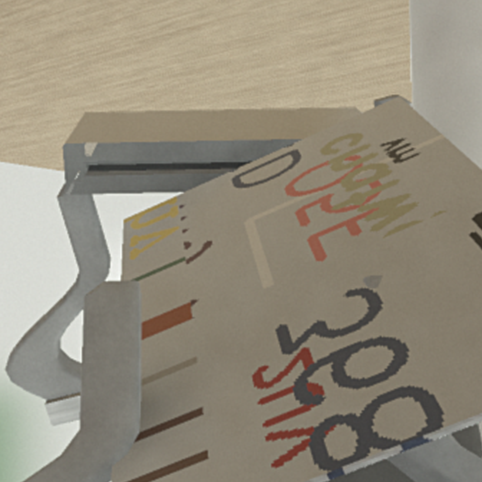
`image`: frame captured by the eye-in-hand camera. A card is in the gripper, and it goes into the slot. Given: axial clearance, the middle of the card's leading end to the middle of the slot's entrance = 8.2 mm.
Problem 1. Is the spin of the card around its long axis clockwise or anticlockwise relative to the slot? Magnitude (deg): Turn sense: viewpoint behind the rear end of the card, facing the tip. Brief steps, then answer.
Across its tip, its midline runs from [131, 217] to [392, 101]
Matched to the slot, that would run from [116, 165] to [398, 156]
So it's rolled about 24° anticlockwise
So: anticlockwise, 24 degrees
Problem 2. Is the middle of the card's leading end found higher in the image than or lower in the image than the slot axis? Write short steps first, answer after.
Tip at [258, 161], slot at [229, 166]
Gap along the axis ≈ 8.2 mm
Pushed straight in, it lands at [255, 151]
Its miss has a component of 14.2 px toward the top of the picture
Scale that way ≈ 5.2 px/mm
Offset = 14.2 / 5.2 = 2.7 mm
So: higher
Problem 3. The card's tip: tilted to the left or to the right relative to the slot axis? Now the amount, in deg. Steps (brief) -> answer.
Tip at [258, 161]
50 mm back along its center line: [307, 282]
If it were straight, that would be at [293, 245]
The difference has a component of 16.5 px to the right
At about 7.87 px/mm, that's 16.5 / 7.87 = 2.1 mm
Its rear end leans asin(2.1 / 50) = 2° that way, so its tip points to the left
So: left, 2 degrees
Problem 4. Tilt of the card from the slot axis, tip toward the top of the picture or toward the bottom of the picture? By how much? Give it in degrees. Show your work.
Tip at [258, 161]
50 mm back along its center line: [307, 282]
If it were straight, that would be at [293, 245]
The difference has a component of 38.1 px toward the bottom of the picture
At about 7.46 px/mm, that's 38.1 / 7.46 = 5.1 mm
Its rear end leans asin(5.1 / 50) = 6° that way, so its tip points toward the top of the picture
So: up, 6 degrees
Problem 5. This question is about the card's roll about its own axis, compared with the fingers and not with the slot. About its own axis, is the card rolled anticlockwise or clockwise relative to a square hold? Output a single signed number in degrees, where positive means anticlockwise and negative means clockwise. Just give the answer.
23
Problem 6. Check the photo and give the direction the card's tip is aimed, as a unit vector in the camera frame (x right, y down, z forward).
[-0.05, -0.44, 0.90]
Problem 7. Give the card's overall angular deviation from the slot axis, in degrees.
6 degrees
